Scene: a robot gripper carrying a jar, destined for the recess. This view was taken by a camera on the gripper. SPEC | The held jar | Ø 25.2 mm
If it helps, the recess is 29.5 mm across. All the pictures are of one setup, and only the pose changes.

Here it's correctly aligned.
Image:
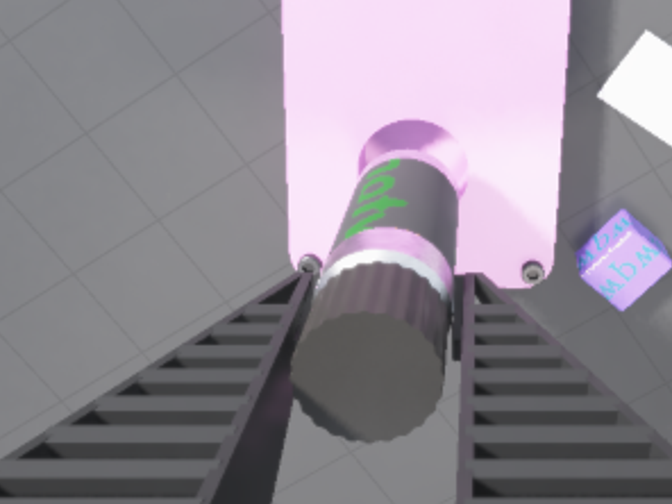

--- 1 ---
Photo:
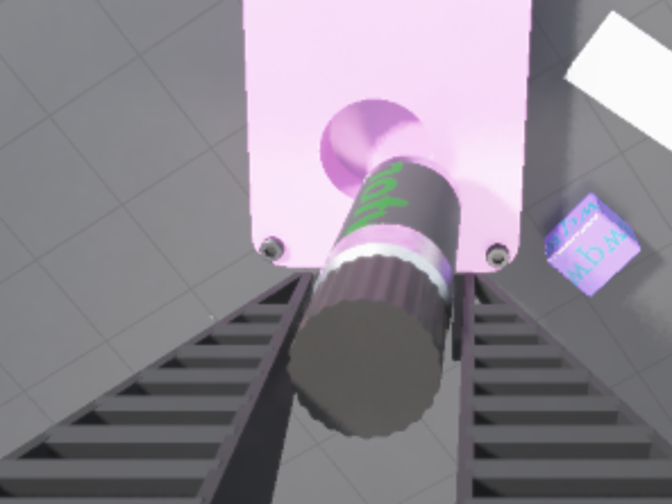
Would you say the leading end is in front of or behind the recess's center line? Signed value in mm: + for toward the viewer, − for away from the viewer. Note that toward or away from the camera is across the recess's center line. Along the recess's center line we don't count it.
-4.5
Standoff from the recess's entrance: 10.3 mm

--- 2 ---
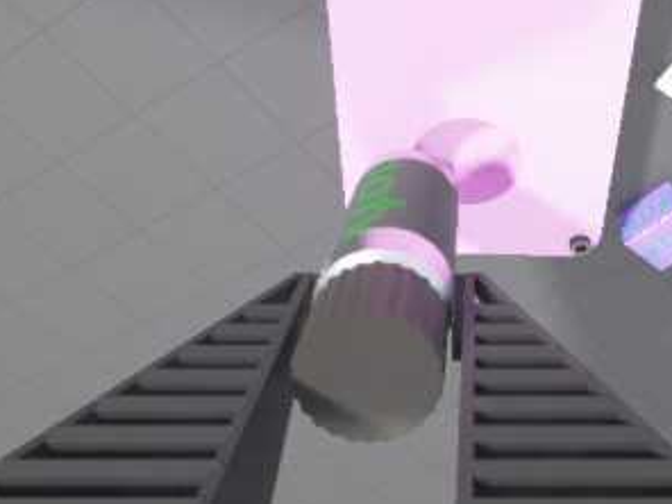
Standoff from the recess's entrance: 11.9 mm

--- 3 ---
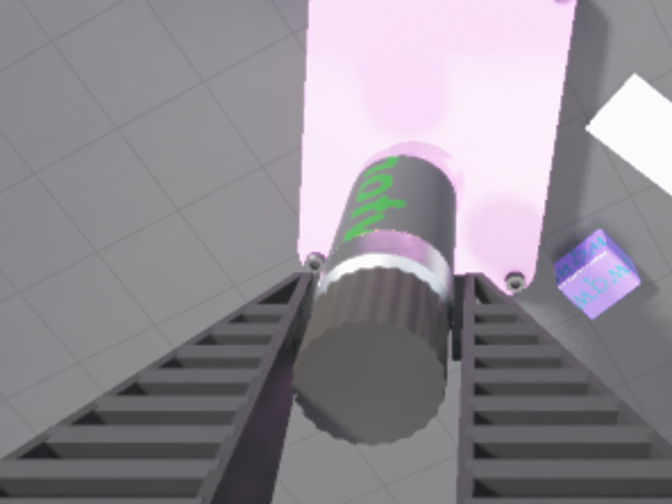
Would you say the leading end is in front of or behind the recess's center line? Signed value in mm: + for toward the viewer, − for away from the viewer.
15.1
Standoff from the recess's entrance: 25.3 mm
